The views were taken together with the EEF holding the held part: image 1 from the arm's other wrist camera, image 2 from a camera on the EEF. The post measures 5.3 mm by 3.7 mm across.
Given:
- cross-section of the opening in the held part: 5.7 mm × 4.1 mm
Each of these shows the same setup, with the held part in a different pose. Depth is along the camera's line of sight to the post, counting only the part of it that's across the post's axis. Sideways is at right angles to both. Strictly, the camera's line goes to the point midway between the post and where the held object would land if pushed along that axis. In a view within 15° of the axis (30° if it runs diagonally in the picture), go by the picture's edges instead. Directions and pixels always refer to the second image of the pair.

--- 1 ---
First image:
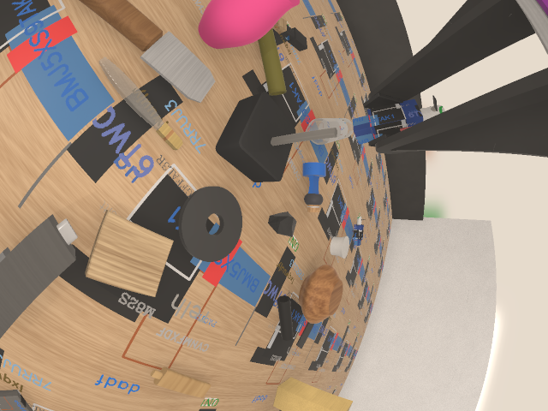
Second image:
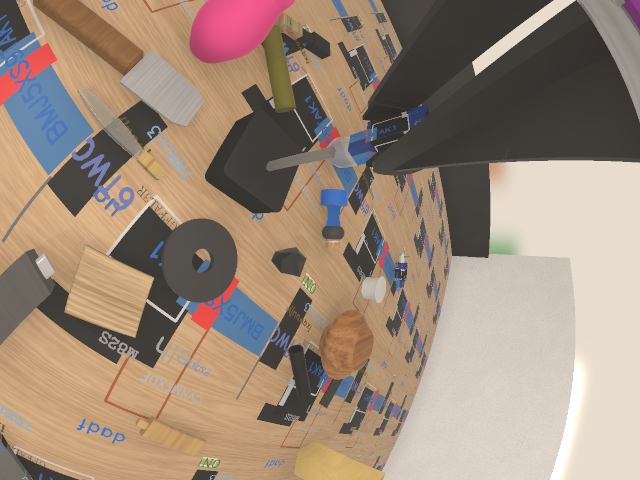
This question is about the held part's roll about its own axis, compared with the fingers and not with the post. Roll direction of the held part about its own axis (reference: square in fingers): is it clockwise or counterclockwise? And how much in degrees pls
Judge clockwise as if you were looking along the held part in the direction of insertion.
clockwise, 30.8°
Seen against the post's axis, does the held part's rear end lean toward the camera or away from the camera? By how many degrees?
away, 7.2°
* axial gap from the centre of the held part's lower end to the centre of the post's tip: 11.7 mm

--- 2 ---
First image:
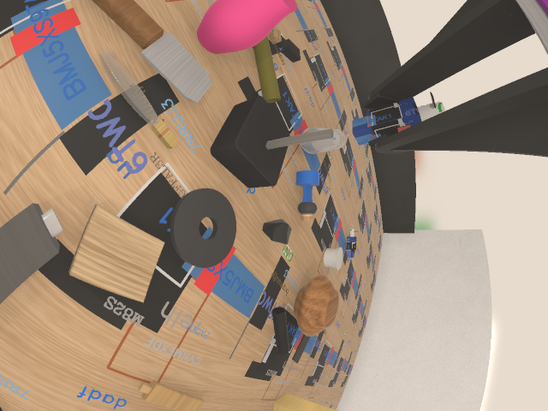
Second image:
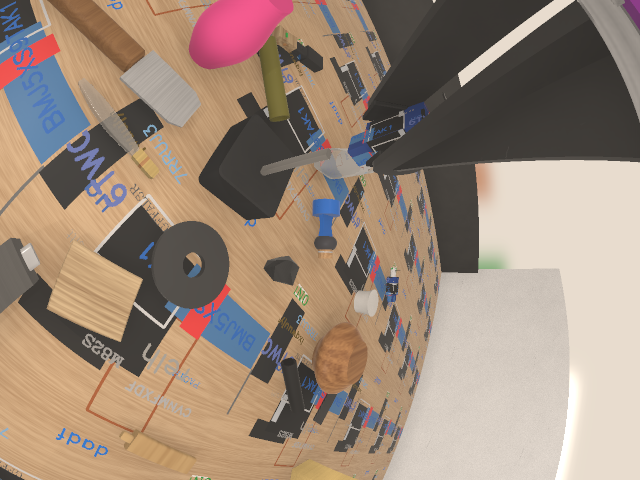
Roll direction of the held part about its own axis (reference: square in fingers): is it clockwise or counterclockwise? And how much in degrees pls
clockwise, 31.7°
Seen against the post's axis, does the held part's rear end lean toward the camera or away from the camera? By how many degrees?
toward, 2.9°
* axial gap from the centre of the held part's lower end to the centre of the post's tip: 13.5 mm

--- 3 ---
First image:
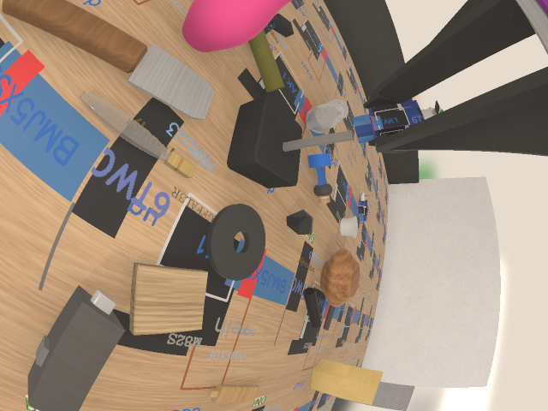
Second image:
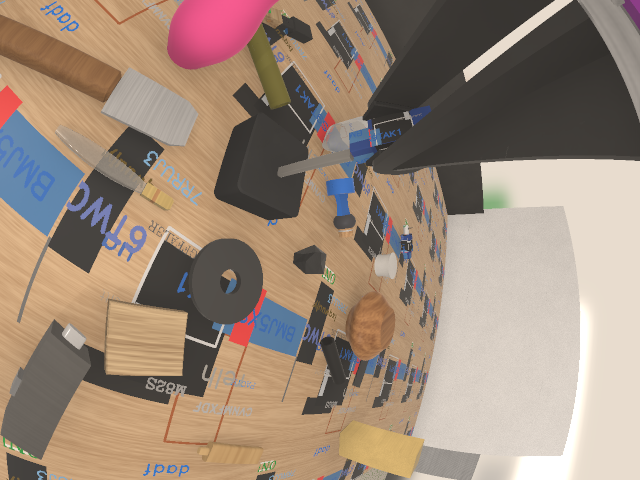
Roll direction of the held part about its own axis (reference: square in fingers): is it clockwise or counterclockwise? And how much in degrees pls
clockwise, 17.7°
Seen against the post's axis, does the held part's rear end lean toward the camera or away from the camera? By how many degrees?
away, 10.6°
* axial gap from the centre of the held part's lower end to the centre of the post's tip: 3.0 mm

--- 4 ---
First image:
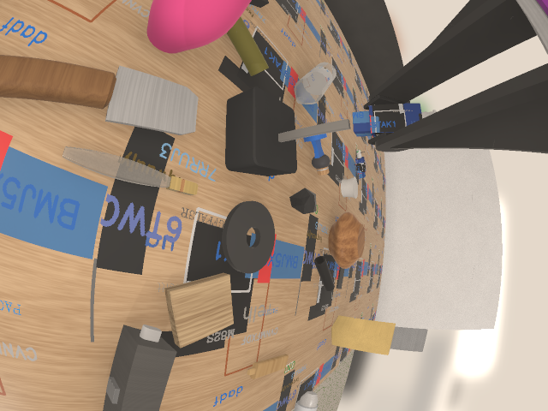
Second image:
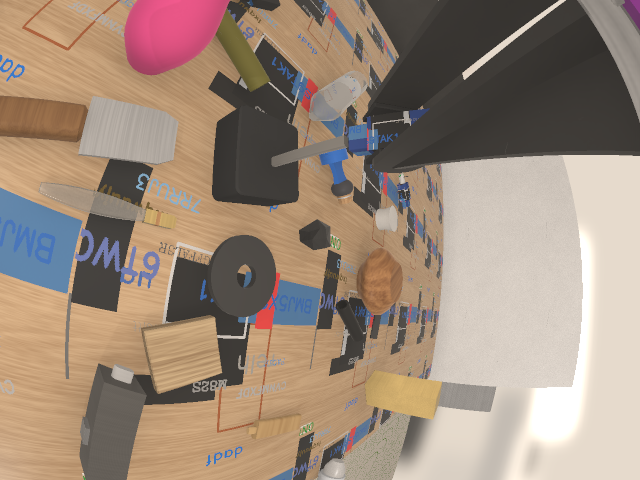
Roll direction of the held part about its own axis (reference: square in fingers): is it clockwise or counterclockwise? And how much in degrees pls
counterclockwise, 0.1°
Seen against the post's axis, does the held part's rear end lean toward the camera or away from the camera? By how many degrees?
away, 1.4°
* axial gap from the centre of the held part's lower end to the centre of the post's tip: 2.5 mm

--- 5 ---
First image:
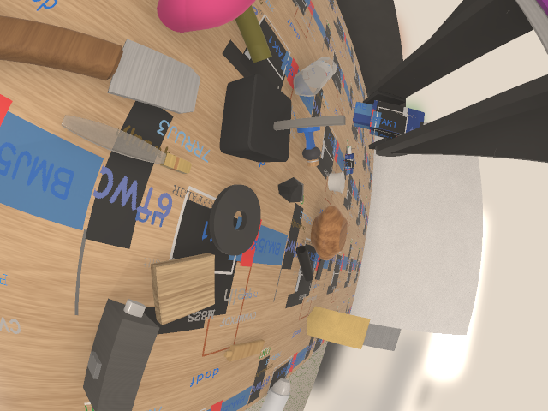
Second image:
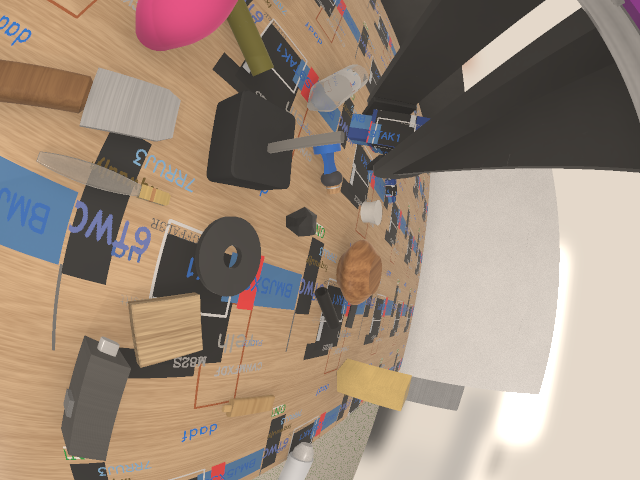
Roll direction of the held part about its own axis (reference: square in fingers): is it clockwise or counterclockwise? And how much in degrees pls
counterclockwise, 1.9°
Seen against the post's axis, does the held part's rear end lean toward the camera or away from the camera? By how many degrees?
away, 2.6°
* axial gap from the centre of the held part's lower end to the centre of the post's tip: 6.4 mm

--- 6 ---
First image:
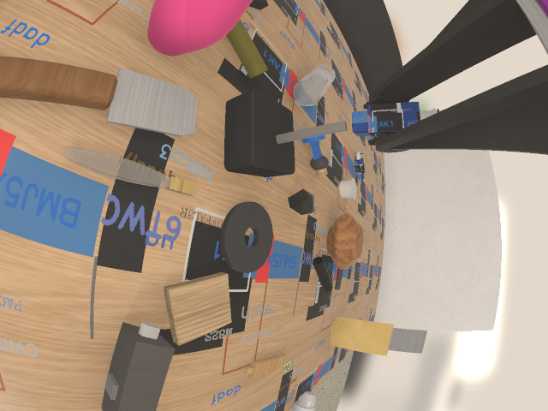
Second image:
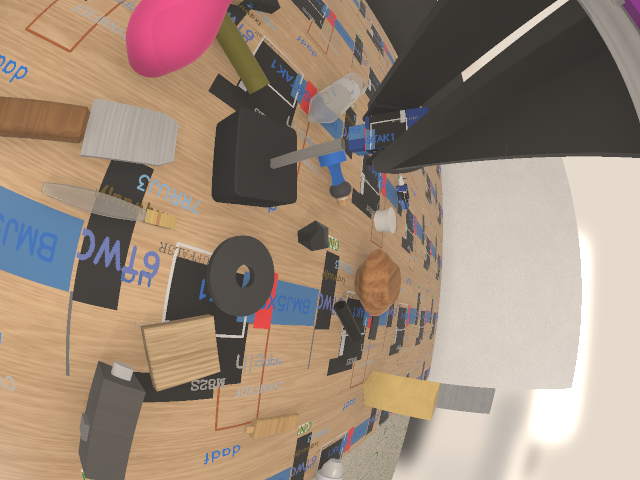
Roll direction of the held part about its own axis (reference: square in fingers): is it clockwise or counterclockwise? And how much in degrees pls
clockwise, 0.1°
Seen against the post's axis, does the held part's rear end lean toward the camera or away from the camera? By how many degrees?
toward, 5.0°
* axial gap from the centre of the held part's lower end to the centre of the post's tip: 4.4 mm
